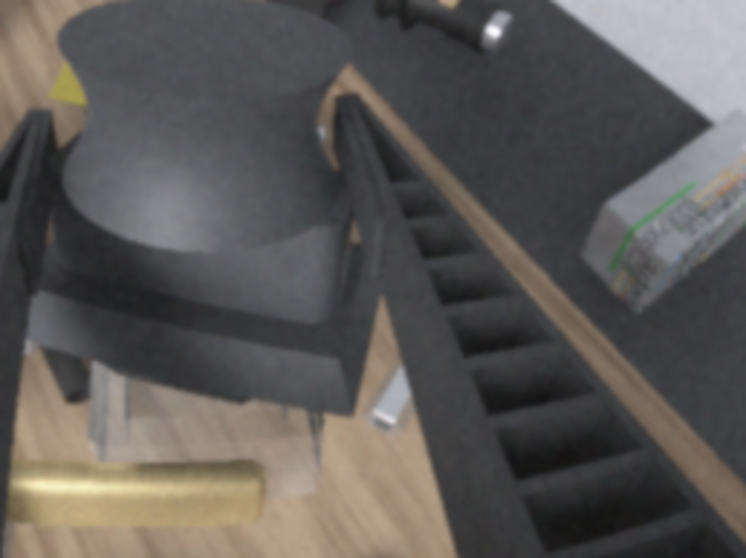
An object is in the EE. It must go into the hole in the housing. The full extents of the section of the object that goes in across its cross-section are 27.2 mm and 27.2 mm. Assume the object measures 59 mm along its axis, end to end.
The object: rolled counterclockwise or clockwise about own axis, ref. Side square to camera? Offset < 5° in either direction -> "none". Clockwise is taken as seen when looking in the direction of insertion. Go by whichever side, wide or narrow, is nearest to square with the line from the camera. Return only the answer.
Clockwise
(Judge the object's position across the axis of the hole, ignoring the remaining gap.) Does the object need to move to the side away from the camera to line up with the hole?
Yes
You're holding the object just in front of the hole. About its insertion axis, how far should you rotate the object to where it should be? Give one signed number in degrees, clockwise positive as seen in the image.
-20°
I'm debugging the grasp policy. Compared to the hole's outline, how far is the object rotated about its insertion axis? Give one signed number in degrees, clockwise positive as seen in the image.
20°
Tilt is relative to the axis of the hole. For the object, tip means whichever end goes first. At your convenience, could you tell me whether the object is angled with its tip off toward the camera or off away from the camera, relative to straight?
Toward
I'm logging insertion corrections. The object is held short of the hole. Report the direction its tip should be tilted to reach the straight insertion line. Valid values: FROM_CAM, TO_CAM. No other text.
FROM_CAM
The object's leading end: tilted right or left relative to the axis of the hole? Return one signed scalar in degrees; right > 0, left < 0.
-4
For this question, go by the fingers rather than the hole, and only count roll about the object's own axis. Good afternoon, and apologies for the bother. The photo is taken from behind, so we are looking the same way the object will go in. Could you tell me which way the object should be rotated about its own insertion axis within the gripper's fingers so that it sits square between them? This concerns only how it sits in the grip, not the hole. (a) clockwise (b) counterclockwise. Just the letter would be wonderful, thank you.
b
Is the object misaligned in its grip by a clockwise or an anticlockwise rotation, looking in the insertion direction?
Clockwise
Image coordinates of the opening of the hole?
(201, 356)
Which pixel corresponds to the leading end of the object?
(197, 350)
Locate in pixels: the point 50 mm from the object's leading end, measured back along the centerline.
(202, 95)
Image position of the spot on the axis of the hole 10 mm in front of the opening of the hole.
(198, 322)
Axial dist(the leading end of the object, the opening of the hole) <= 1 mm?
No
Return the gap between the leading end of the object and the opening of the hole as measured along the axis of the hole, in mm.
13 mm
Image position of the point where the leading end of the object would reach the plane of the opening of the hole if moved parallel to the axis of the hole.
(201, 395)
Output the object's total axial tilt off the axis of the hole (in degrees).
8°
